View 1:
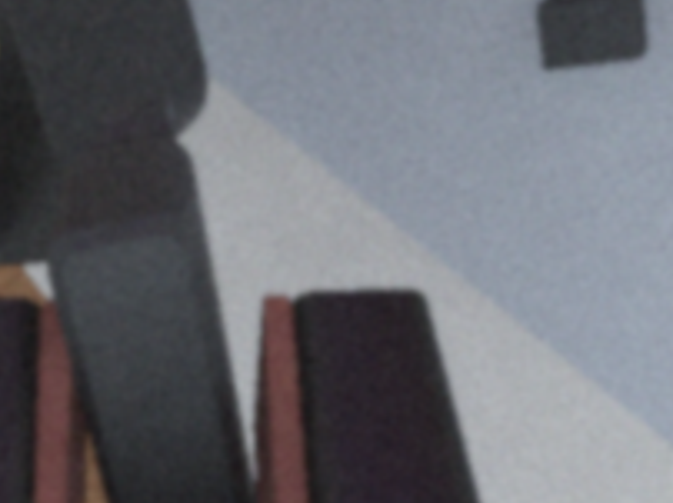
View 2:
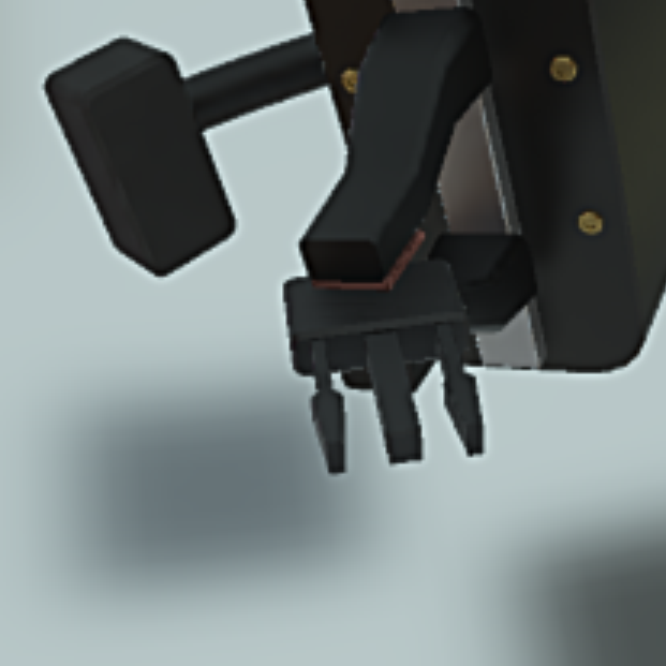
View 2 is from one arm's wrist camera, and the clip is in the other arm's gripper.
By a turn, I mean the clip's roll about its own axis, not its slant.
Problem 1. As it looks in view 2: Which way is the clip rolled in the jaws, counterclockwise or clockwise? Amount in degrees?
Clockwise, 10°
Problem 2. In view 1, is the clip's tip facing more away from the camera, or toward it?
Away
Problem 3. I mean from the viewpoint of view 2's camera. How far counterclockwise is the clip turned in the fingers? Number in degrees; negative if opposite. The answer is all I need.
-10
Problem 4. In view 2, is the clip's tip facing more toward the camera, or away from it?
Toward
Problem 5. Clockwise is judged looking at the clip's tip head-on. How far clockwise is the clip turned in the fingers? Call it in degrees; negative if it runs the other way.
10
